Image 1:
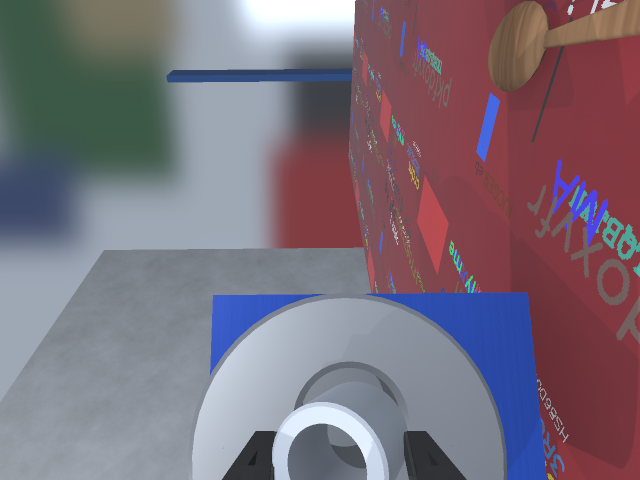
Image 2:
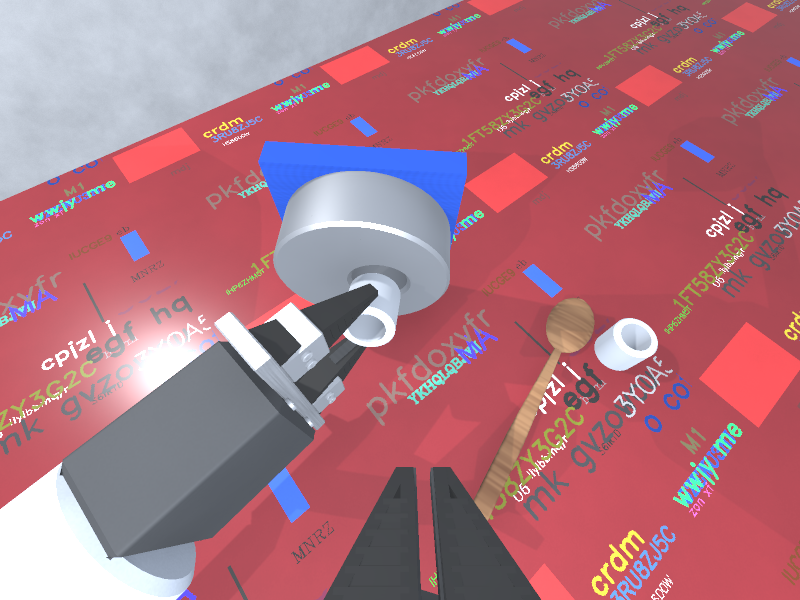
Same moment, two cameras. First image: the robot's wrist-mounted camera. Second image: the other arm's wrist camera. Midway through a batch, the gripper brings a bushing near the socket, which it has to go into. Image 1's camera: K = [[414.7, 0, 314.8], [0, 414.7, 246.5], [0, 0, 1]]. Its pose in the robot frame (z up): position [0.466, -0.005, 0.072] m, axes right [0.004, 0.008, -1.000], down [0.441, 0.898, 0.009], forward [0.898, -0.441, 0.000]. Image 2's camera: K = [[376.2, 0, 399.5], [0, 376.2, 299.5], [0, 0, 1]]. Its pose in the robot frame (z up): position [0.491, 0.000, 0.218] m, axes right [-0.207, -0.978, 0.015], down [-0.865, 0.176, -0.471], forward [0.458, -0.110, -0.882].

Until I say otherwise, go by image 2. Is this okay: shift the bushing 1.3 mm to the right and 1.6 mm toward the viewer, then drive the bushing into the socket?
Not yet. Tilt the bushing's rear end 5° to the right and 21° away from the viewer, pivoting on its leading end. Then make that move, and slide it straight in.
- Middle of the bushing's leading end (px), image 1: [358, 432]
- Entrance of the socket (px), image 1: [350, 421]
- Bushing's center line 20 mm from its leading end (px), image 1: [331, 461]
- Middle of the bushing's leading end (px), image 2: [375, 293]
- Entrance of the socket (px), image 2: [378, 282]
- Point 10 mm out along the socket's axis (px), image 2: [376, 301]
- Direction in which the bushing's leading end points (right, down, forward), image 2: [0.10, -0.64, 0.76]
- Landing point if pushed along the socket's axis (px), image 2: [376, 284]
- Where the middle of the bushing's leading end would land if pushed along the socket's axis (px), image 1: [356, 427]
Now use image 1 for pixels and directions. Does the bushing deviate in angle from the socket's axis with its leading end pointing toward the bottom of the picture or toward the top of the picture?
Up
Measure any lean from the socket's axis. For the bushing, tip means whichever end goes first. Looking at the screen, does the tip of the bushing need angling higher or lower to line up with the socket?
Lower
